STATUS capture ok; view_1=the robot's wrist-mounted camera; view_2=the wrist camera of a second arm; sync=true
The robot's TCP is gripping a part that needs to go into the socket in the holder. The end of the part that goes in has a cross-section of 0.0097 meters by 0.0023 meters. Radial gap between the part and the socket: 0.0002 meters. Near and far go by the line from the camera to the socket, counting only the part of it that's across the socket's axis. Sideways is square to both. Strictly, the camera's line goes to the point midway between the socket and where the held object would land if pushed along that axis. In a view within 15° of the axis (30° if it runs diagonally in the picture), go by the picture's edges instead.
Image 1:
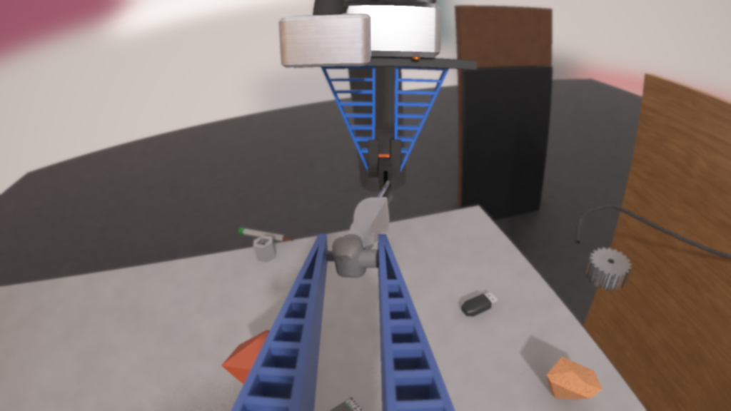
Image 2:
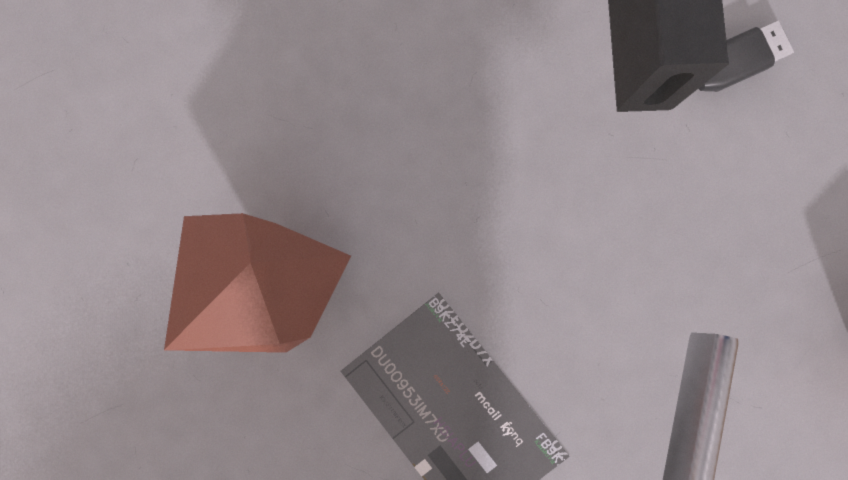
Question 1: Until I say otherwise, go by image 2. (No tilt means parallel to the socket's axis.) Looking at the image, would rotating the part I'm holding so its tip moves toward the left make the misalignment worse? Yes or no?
No
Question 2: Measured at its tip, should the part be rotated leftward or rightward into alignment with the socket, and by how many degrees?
Leftward, 14°
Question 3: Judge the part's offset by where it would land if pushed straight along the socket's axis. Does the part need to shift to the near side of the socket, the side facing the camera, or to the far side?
far
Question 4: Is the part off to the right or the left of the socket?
It's off to the right.
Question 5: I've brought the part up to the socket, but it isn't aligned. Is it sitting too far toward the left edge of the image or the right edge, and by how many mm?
The right edge, 2 mm
